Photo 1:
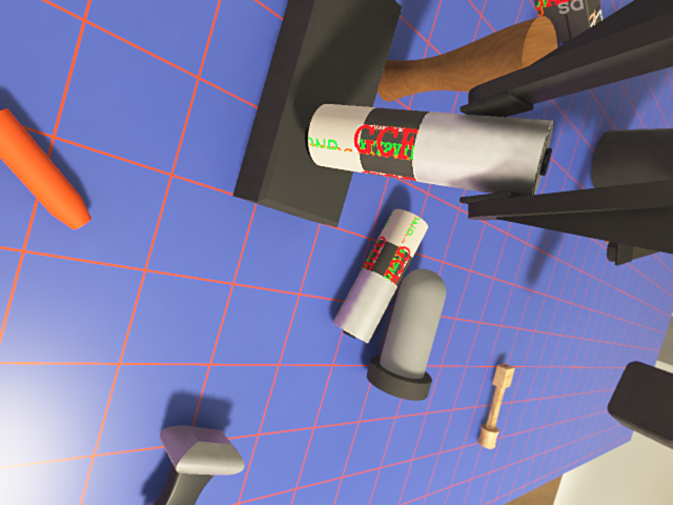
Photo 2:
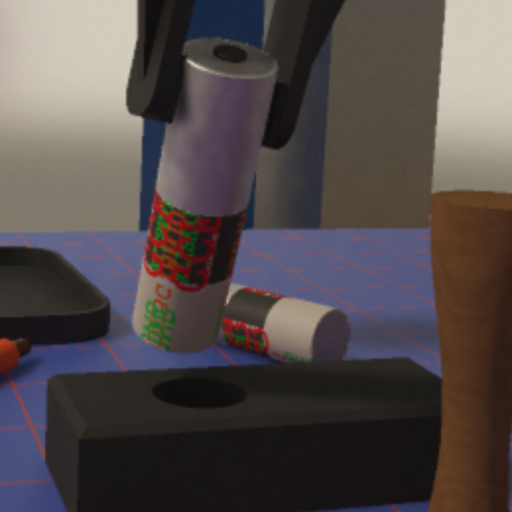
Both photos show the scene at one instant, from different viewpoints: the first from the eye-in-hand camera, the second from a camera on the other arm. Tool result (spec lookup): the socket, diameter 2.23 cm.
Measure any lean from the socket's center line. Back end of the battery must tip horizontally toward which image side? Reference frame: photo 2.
Left
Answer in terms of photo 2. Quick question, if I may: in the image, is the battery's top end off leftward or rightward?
It is off 8° rightward.
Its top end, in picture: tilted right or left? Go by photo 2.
right
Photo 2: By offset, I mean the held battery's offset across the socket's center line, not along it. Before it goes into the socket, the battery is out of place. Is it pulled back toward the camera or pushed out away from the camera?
Pushed out
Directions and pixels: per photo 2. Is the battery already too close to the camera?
No
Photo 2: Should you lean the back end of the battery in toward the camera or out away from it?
away
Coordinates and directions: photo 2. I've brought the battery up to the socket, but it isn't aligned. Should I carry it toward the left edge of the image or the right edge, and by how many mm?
The right edge, 6.3 mm
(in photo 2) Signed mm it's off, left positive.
6.3 mm
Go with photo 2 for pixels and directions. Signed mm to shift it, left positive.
-6.3 mm
